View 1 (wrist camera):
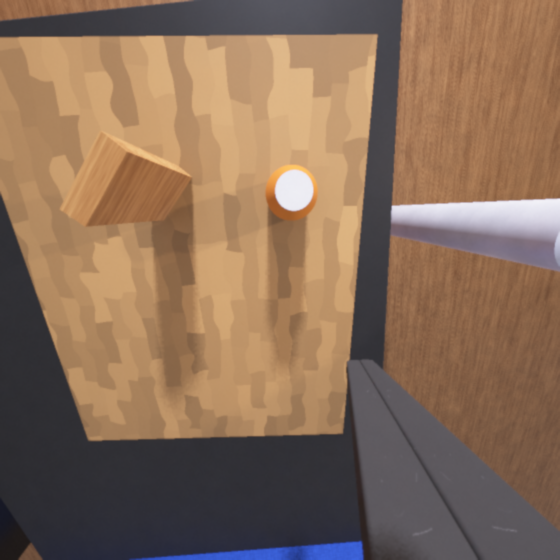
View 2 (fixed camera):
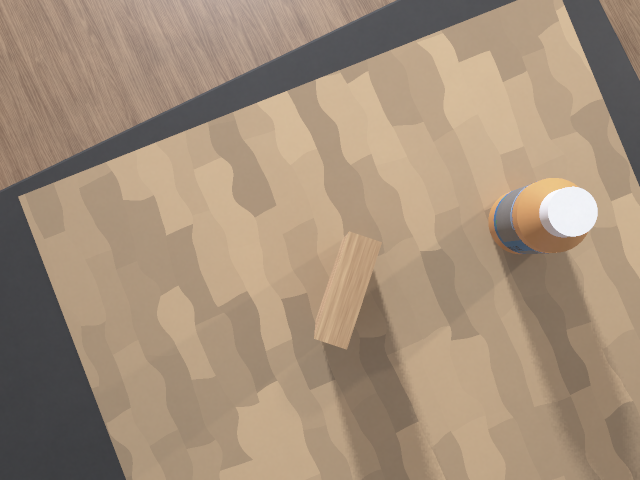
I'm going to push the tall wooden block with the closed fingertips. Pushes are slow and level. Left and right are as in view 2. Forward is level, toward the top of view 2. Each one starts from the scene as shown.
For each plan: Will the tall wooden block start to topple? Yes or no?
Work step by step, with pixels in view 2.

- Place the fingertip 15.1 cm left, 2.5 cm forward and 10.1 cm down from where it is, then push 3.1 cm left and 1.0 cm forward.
Center of mass: (344, 286)
Path: (395, 289) to (341, 271)
The push is 8.7 cm up, and the edge of the base is 1.0 cm past the center of mass.
Tipping takes table friction over about 0.1, and most tables have more.
Answer: Yes

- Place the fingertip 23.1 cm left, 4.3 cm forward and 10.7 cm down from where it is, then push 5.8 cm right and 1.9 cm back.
Center of mass: (344, 286)
Path: (258, 258) to (358, 292)
The push is 8.1 cm up, and the edge of the base is 0.9 cm past the center of mass.
Tipping takes table friction over about 0.1, and most tables have more.
Answer: Yes
